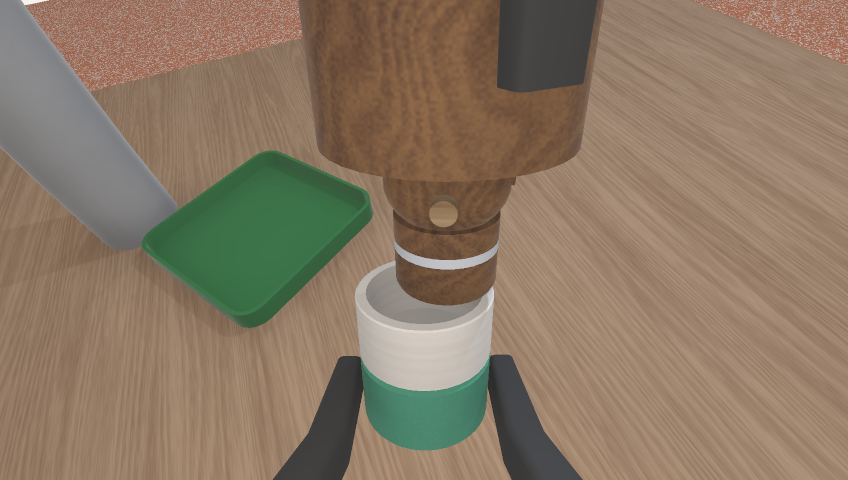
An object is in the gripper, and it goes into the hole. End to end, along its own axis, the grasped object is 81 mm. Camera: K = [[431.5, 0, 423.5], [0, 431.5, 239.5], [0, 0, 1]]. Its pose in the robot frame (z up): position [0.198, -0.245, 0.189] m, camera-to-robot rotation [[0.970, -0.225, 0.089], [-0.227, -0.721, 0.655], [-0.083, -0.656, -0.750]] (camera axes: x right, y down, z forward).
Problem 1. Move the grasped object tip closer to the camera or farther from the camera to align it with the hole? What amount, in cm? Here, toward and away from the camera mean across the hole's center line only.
Closer, 0.46 cm
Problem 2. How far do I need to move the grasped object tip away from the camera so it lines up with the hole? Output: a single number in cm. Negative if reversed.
-0.46
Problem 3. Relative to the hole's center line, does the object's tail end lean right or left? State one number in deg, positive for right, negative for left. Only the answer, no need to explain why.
0
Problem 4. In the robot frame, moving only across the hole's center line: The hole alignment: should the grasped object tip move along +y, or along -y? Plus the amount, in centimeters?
-y, 0.28 cm
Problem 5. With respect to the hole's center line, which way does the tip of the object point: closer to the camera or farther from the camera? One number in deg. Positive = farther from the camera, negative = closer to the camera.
2
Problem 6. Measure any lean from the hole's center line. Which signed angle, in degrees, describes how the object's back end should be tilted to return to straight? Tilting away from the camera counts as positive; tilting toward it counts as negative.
+2°
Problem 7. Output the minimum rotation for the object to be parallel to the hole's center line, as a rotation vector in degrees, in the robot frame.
[-2, 1, 0]
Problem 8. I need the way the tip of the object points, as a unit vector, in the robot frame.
[-0.14, -0.33, -0.93]
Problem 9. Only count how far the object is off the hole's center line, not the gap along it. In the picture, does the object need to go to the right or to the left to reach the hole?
It needs to go to the left.
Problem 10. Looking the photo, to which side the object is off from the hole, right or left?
Right
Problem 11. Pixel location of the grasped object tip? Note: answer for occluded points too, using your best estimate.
(445, 277)
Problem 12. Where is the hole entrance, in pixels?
(424, 288)
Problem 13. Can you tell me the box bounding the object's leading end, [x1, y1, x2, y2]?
[398, 253, 492, 305]
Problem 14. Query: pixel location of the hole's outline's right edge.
(482, 288)
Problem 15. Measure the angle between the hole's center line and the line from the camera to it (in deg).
58°
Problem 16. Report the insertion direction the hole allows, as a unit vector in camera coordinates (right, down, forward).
[0.01, 0.90, 0.43]
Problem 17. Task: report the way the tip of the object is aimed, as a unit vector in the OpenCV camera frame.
[0.01, 0.88, 0.47]
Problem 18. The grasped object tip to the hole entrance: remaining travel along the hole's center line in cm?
0.06 cm
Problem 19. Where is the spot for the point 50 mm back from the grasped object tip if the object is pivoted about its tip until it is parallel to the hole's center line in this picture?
(448, 69)
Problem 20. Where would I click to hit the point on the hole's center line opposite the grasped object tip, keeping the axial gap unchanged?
(424, 286)
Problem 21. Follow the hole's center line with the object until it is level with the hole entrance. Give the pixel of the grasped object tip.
(445, 279)
